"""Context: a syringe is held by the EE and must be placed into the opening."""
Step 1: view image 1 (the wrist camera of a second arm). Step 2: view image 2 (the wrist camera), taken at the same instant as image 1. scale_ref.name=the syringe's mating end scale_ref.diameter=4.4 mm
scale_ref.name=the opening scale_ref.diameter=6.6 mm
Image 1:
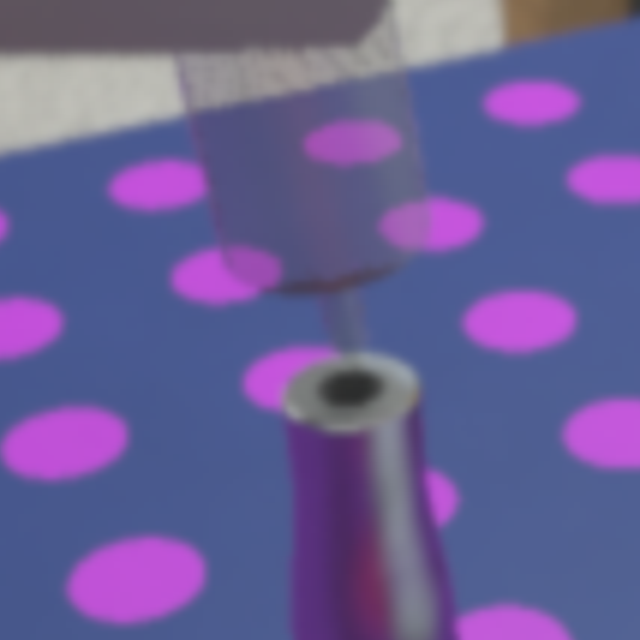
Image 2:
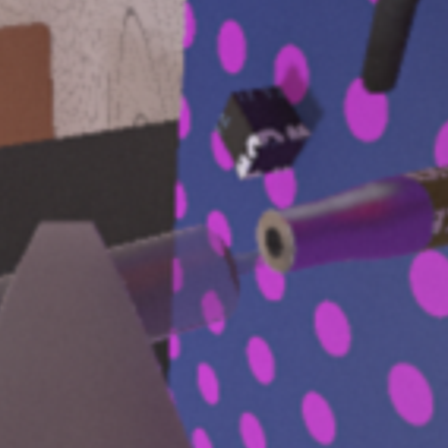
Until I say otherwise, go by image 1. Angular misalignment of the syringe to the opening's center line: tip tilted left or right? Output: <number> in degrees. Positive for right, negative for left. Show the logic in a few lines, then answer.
Tip at (349,345)
20 mm back along its center line: (310,156)
If it were straight, that would be at (330,151)
The difference has a component of 20.4 px left
At about 11.54 px/mm, that's 20.4 / 11.54 = 1.8 mm
Its rear end leans asin(1.8 / 20) = 5° that way, so its tip points right
=> 5

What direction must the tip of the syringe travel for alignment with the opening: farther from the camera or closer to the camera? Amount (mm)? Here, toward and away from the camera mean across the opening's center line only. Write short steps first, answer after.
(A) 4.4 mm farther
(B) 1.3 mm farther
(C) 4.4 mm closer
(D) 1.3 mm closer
Image 1: tip at (349,345), opening at (350,388)
Image 2: tip at (259,258), opening at (273,242)
Let g be the gap along the axis, d the offset away from image 1's camera, and s the offset to the right in image 1
s ≈ 0.3 mm
In image 1 it looks 4.0 mm out along the axis: 0.84 g + 0.54 d = 4.0
In image 2 it looks 2.6 mm across the axis (down is positive): 0.64 d - 0.77 s = 2.6
Solving: g = 1.9 mm, d = 4.4 mm
=> C
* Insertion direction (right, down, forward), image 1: [0.00, 0.83, 0.56]
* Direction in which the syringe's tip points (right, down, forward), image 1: [0.08, 0.80, 0.59]
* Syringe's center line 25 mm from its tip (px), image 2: (151,289)
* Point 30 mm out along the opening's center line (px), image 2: (134,272)
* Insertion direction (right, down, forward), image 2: [0.94, -0.19, 0.30]
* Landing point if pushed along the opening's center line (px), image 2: (267,257)
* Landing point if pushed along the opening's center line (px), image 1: (351,362)

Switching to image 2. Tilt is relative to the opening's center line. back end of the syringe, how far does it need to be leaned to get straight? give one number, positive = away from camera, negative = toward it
+4°

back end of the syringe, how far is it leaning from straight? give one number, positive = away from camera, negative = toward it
-4°

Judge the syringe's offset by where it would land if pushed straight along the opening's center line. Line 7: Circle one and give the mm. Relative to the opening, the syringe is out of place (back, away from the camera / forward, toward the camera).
Back, away from the camera, 3.6 mm
